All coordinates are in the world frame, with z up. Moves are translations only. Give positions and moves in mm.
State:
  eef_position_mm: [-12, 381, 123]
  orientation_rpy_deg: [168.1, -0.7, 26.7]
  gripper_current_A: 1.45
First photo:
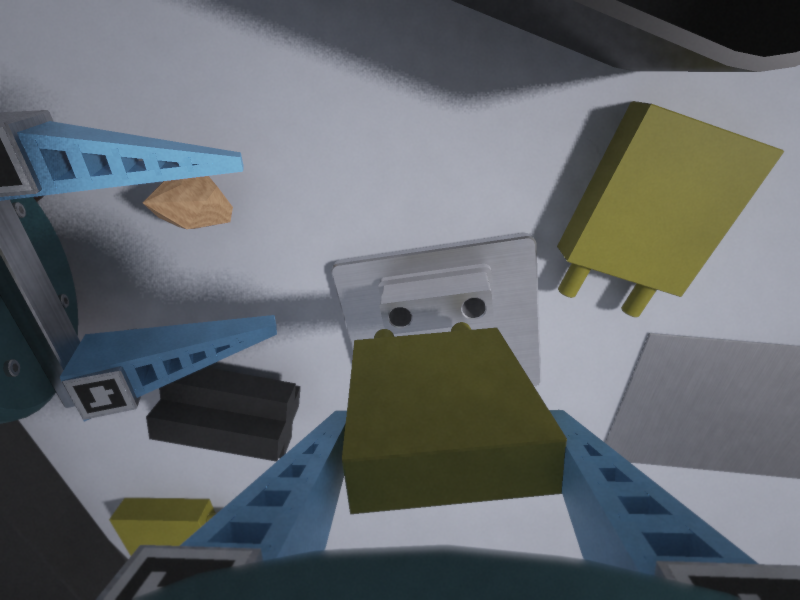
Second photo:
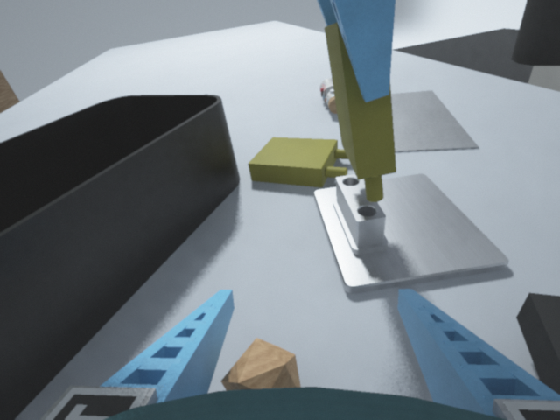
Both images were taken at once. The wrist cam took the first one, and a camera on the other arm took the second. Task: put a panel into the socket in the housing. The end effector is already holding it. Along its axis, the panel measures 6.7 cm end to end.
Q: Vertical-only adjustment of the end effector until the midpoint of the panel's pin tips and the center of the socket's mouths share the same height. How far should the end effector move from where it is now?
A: [0, 0, -8]
